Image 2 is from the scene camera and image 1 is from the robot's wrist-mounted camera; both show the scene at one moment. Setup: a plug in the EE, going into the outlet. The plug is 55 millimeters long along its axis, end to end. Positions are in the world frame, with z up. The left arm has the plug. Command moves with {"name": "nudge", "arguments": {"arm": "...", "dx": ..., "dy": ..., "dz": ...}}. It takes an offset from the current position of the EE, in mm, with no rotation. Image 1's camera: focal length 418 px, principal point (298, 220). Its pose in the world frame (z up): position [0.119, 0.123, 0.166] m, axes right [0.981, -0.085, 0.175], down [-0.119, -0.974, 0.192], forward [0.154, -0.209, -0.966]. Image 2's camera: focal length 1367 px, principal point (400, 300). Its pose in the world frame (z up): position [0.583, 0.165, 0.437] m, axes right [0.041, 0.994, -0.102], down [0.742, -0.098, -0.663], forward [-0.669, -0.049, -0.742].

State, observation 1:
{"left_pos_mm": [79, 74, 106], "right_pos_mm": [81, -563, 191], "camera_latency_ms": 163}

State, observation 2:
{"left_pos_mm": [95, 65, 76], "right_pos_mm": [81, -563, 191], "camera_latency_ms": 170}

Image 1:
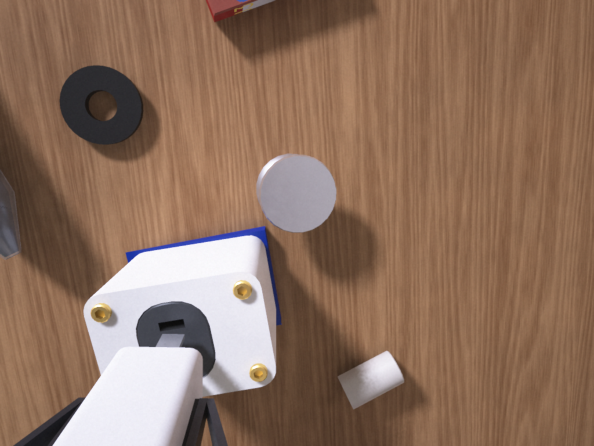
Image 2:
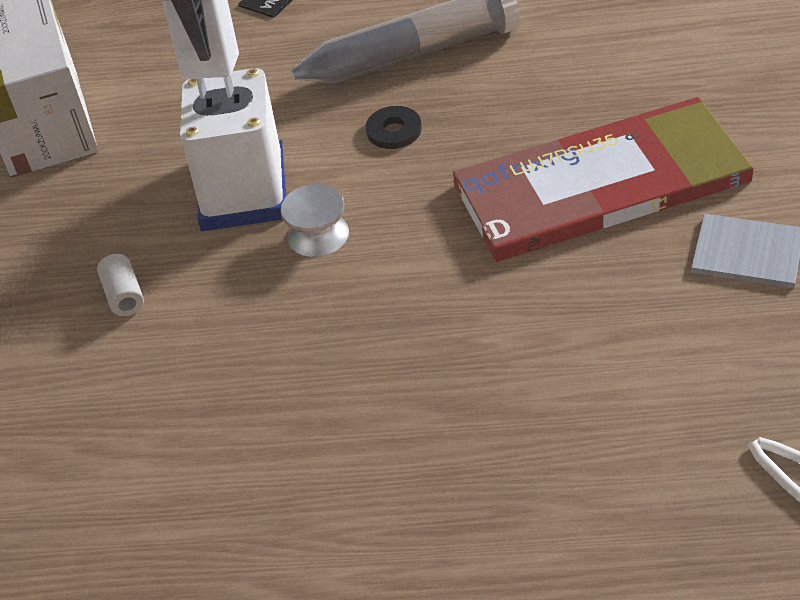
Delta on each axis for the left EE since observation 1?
[16, -9, -30]

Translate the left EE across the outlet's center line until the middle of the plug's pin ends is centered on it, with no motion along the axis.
{"name": "nudge", "arguments": {"arm": "left", "dx": 0, "dy": 2, "dz": 0}}
